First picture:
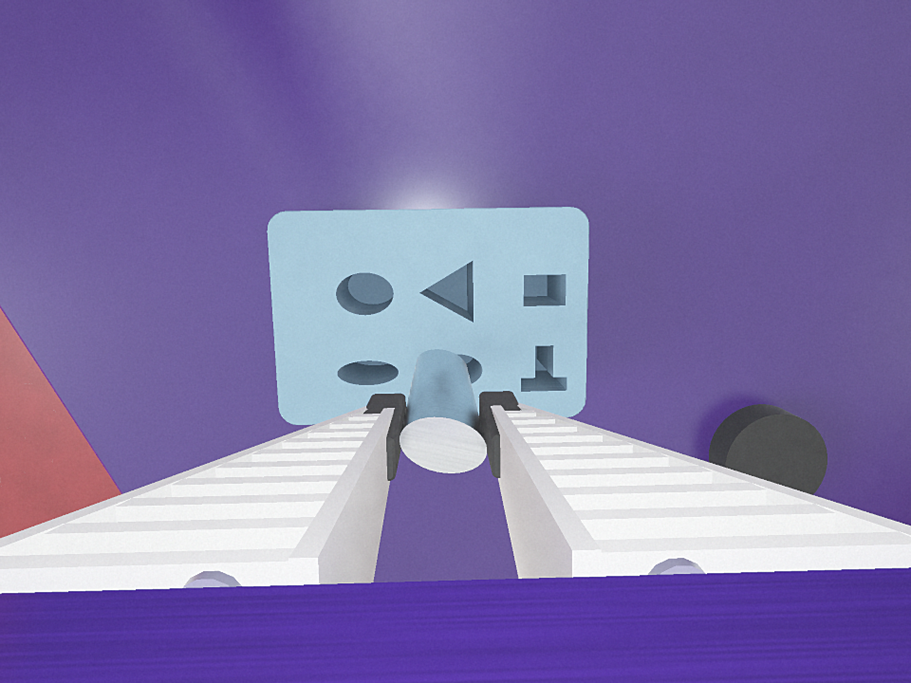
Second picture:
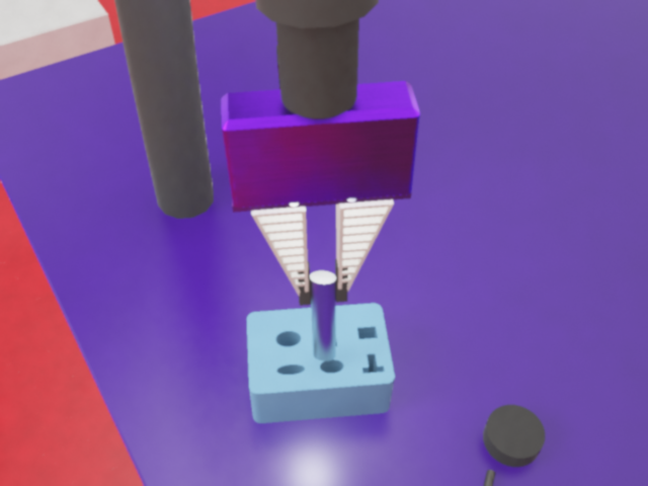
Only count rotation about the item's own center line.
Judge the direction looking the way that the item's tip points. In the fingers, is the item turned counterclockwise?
no
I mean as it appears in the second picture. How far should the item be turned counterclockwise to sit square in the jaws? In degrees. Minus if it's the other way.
13
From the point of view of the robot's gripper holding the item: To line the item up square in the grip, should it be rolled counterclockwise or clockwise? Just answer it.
counterclockwise
